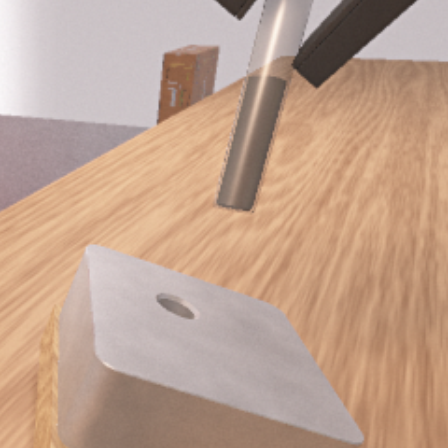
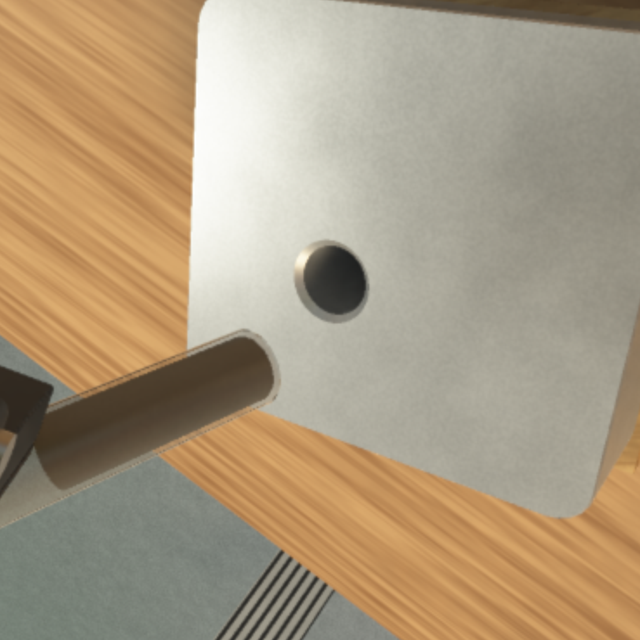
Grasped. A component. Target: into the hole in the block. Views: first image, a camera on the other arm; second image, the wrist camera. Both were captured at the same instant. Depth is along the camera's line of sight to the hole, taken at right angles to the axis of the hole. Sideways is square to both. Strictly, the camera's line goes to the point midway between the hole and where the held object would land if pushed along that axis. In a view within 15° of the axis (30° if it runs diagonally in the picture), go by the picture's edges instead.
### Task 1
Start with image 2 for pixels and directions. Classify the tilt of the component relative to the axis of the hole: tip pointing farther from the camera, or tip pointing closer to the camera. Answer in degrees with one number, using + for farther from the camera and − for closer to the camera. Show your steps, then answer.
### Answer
Tip at (258,364)
30 mm back along its center line: (108,429)
If it were straight, that would be at (146,429)
The difference has a component of 42.7 px farther from the camera
At about 4.37 px/mm, that's 42.7 / 4.37 = 9.8 mm
Its back end leans asin(9.8 / 30) = 19° that way, so its tip points closer to the camera
Final answer: -19
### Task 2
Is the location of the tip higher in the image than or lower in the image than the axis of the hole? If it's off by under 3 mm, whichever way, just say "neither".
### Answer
lower
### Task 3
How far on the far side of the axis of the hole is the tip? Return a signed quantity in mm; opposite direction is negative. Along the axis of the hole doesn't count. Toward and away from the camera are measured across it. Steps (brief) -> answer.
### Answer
Image 2: tip at (258,364), hole at (330,282)
Image 1: tip at (233,210), hole at (178,306)
Let g be the gap along the axis, d the offset away from image 2's camera, and s the offset downward in image 2
s ≈ 7.4 mm
In image 2 it looks 17.8 mm out along the axis: 0.55 g + 0.83 d - 0.03 s = 17.8
In image 1 it looks 36.1 mm out along the axis: 0.94 g + 0.18 d - 0.3 s = 36.1
Solving: g = 41.9 mm, d = -6.1 mm
Final answer: -6.1
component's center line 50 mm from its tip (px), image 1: (276,46)
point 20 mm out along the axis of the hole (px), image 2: (281,307)
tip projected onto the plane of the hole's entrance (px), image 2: (368,301)
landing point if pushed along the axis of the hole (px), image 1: (177,315)
